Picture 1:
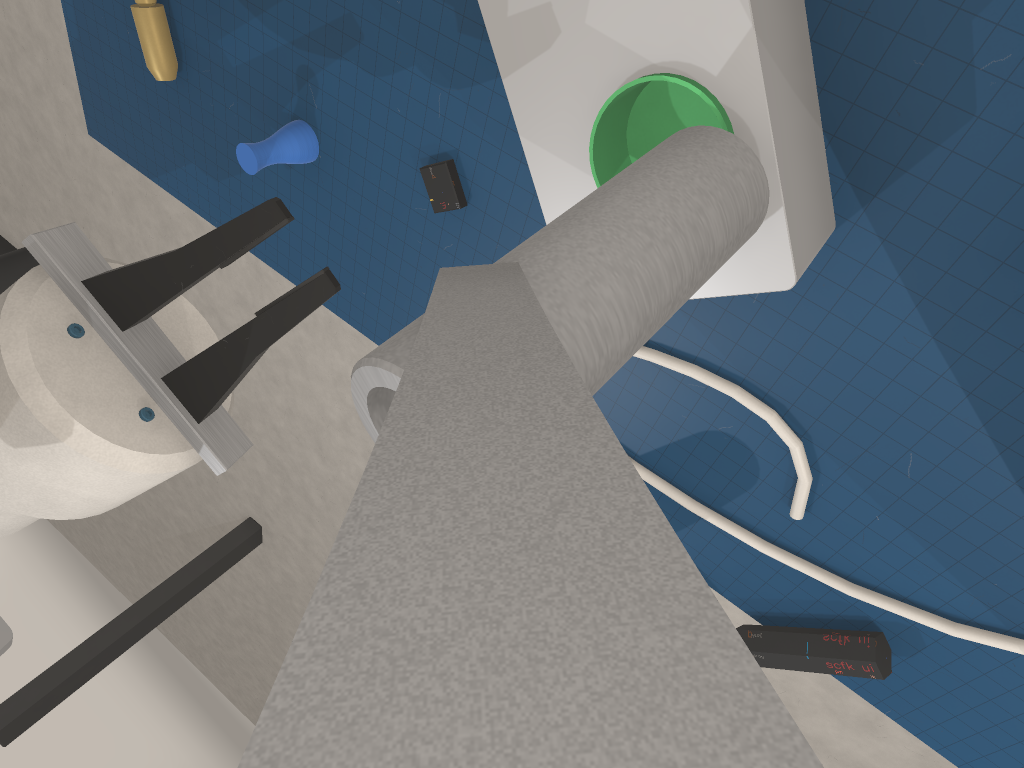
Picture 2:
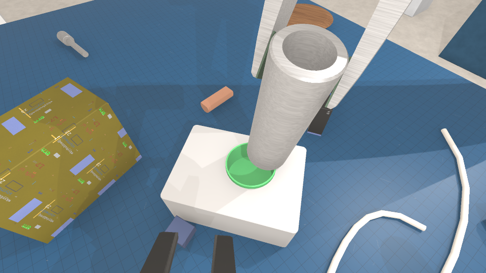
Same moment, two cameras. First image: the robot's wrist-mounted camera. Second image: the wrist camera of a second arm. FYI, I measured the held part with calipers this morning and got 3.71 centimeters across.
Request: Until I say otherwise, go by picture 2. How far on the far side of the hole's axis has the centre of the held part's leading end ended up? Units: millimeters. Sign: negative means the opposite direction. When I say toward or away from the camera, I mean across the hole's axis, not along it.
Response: 13
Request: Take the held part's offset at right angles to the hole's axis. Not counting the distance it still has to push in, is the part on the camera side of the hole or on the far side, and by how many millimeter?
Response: On the far side, 13 mm.
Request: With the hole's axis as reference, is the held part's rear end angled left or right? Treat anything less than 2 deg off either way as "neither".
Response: right
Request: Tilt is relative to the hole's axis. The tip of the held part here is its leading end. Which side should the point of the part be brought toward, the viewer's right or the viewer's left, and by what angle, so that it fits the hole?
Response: The viewer's right, 5°
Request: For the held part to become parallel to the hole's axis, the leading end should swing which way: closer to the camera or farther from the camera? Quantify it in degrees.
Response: closer, 9 deg
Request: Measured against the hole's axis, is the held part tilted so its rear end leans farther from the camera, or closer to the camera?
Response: closer
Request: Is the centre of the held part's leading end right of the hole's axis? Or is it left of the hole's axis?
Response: right
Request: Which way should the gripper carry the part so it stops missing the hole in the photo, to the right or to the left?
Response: It should carry it to the left.
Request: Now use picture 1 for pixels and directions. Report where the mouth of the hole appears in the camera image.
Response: x=656, y=157
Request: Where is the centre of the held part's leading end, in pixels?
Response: x=706, y=190
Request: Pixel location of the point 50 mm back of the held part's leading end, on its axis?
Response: x=609, y=273
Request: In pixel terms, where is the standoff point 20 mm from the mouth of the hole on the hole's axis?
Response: x=626, y=176
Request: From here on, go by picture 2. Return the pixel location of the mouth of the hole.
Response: x=250, y=163
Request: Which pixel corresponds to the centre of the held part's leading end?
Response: x=267, y=150
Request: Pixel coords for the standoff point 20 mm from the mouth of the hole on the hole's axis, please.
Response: x=251, y=151
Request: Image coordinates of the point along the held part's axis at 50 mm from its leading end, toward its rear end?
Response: x=278, y=123
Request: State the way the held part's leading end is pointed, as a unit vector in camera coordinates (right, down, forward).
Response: [-0.06, 0.45, 0.89]
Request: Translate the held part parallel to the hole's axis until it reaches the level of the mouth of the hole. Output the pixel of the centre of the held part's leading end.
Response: x=266, y=152
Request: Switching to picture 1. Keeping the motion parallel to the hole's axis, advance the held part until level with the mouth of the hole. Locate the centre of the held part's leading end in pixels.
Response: x=710, y=187
